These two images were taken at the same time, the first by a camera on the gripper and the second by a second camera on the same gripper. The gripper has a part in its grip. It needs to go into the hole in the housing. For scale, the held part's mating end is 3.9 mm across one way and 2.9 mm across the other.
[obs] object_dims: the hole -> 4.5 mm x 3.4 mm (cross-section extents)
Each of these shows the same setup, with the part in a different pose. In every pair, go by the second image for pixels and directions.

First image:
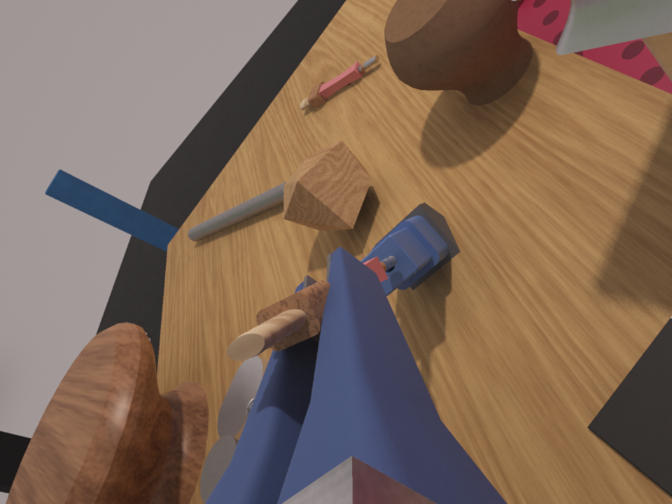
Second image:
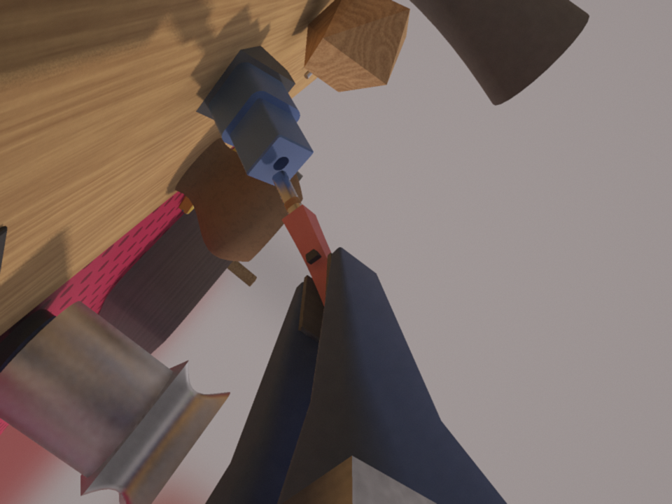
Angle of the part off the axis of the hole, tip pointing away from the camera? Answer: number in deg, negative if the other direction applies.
-1
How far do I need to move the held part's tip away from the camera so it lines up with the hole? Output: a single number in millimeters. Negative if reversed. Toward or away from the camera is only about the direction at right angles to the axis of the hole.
-1.5
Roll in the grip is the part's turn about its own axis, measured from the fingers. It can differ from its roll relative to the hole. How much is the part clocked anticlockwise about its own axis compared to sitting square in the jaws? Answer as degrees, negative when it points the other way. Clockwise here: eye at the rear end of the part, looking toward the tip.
-15
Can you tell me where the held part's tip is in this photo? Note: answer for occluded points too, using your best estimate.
(279, 175)
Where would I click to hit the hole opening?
(281, 163)
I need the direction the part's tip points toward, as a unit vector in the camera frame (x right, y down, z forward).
[-0.38, -0.76, 0.53]
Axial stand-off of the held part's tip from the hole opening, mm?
1.9 mm

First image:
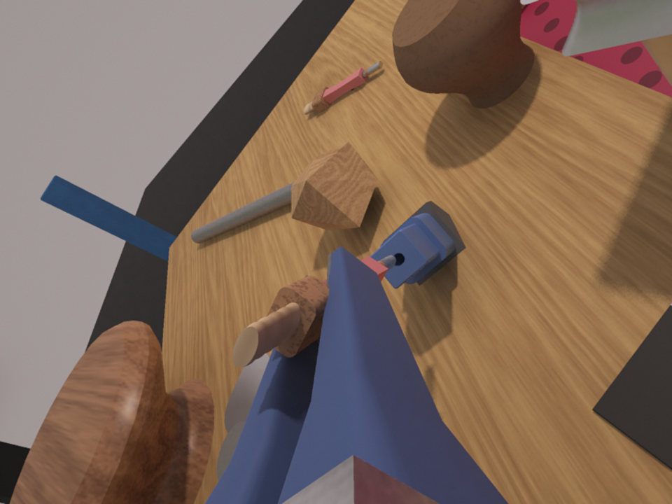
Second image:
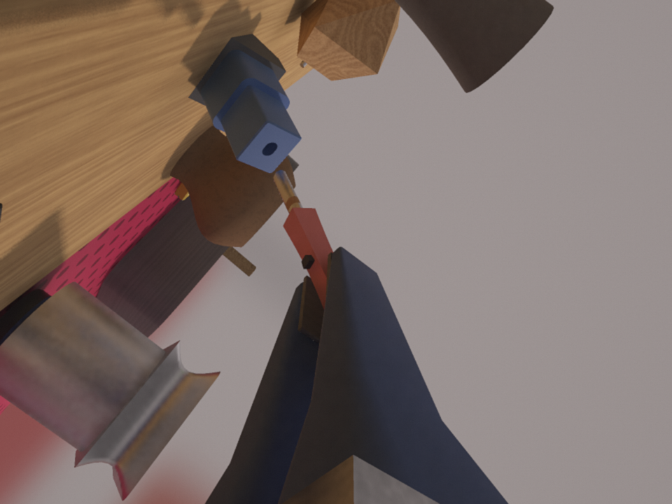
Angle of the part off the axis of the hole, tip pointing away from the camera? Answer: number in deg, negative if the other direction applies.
0
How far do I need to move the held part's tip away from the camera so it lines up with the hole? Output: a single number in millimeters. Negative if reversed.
-1.0
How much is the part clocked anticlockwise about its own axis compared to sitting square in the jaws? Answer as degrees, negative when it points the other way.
+18
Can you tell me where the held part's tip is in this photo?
(279, 175)
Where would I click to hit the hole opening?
(269, 149)
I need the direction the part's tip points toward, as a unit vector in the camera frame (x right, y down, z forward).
[-0.38, -0.76, 0.53]
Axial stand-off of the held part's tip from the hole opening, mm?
8.5 mm
